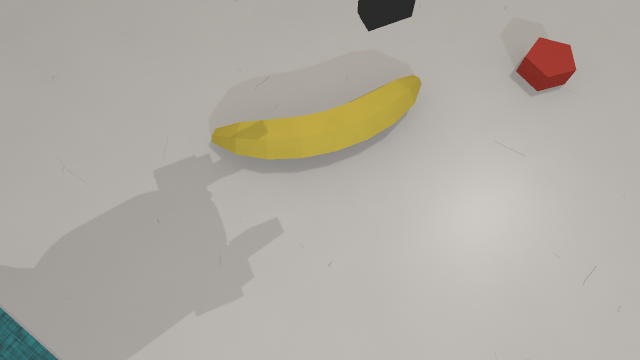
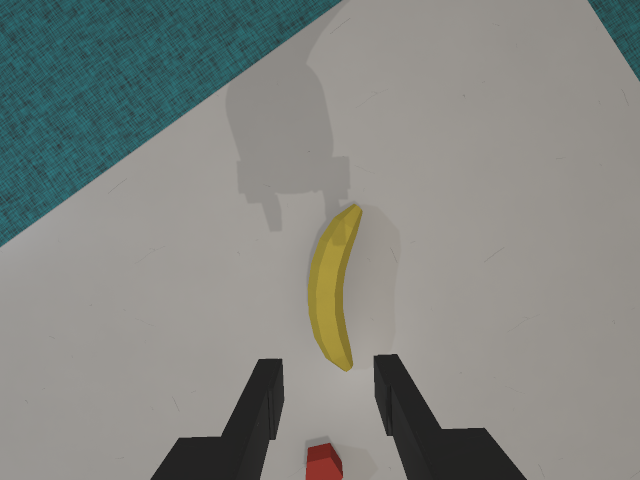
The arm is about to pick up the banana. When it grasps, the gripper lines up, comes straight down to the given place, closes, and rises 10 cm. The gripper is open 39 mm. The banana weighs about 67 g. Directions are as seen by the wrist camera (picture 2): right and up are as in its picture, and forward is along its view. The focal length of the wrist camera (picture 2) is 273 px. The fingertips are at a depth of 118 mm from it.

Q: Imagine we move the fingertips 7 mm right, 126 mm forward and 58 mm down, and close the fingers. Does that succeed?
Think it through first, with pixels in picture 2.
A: Open fingertips: [310, 372] and [354, 370]
Their height above the table: 10 mm
Way in: clear.
The fingers overlap it by 6 mm from their tips.
They meet a corner or a slope.
That's too steep for friction to hold.
Answer: No.

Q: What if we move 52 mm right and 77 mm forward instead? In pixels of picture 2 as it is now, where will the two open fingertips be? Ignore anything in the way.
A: [370, 324] and [424, 322]

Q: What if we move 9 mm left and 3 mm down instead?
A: [261, 386] and [352, 383]

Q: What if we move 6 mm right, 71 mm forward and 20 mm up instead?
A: [305, 298] and [361, 296]

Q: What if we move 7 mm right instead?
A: [300, 379] and [390, 375]

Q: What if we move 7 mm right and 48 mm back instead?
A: [286, 473] and [438, 469]

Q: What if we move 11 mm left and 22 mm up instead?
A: [258, 327] and [348, 324]

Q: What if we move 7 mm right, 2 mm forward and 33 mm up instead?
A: [300, 301] and [389, 298]
